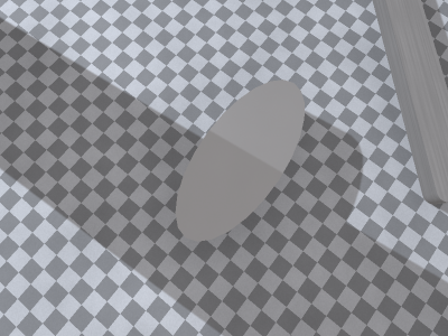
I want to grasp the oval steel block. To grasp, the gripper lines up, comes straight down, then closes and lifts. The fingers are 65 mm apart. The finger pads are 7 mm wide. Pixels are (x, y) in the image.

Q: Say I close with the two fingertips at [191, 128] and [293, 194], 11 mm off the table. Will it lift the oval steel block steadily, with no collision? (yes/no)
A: yes
